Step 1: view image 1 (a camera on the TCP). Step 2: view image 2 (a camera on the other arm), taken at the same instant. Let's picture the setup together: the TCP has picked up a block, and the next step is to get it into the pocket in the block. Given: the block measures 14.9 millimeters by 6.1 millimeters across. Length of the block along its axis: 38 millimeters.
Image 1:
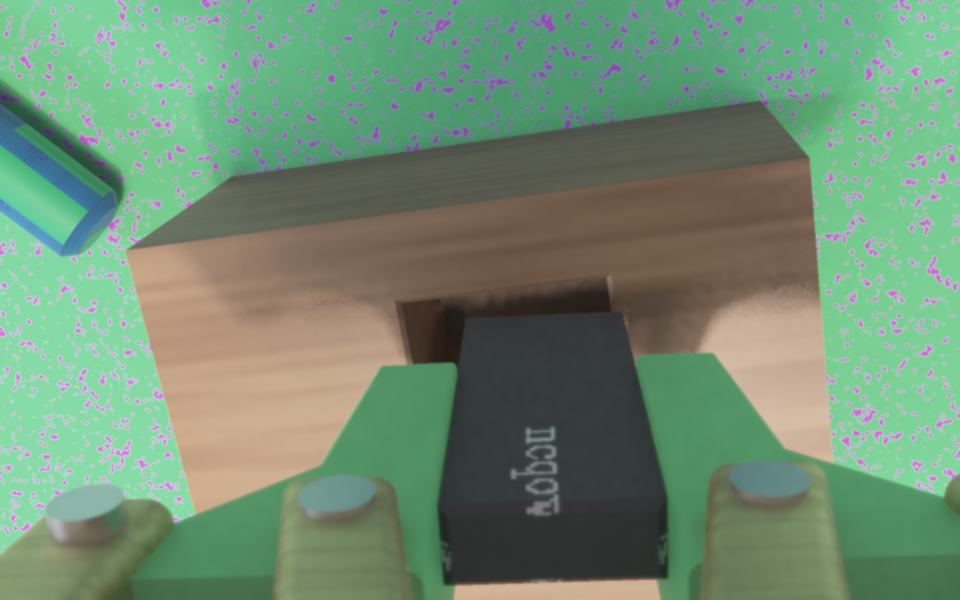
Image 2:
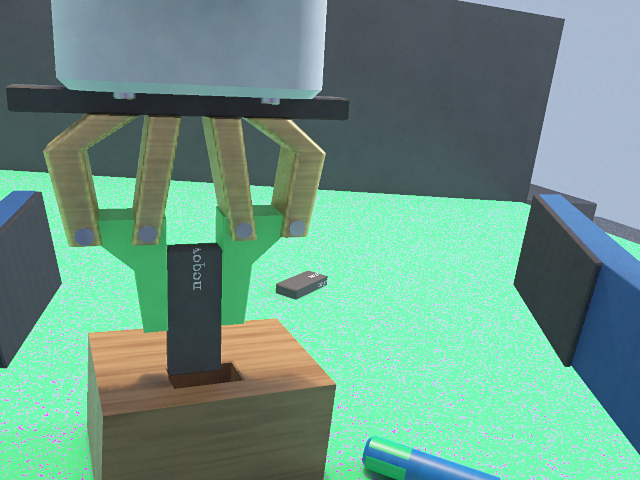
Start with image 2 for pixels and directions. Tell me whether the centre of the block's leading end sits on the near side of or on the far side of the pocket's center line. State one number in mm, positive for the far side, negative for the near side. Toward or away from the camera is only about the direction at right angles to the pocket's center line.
-2.1
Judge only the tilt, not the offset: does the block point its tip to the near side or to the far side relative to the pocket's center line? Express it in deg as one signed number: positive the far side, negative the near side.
1
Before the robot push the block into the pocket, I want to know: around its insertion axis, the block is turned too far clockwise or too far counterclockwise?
Too far clockwise
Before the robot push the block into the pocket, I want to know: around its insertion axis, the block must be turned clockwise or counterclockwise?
Counterclockwise
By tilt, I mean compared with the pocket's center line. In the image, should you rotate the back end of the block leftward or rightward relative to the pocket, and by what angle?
Rightward, 4°
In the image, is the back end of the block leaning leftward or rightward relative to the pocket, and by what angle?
Leftward, 4°
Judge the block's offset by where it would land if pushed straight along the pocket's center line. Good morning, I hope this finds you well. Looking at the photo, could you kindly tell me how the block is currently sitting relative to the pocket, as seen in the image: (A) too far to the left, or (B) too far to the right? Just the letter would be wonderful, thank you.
A
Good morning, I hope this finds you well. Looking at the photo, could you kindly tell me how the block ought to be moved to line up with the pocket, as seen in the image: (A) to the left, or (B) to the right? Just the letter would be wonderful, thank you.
B
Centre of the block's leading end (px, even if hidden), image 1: x=544, y=342
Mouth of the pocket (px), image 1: x=511, y=347
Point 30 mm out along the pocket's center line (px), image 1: x=480, y=492
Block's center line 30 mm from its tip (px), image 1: x=551, y=489
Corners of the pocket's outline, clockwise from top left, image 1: x=400, y=304, x=606, y=278, x=621, y=390, x=421, y=412
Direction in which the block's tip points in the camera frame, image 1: [0.04, -0.31, 0.95]
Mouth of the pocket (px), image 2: x=204, y=373
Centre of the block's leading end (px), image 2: x=193, y=369
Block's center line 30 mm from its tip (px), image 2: x=193, y=273
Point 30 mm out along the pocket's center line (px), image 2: x=211, y=279
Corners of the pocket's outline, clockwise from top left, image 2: x=166, y=368, x=231, y=361, x=243, y=379, x=174, y=388
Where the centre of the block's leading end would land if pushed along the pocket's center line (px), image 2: x=193, y=377
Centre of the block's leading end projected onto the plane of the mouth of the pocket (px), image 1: x=546, y=332
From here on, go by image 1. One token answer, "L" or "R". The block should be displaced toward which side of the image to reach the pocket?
L
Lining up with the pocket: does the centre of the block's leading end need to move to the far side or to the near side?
Far side
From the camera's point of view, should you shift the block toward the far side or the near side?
The far side
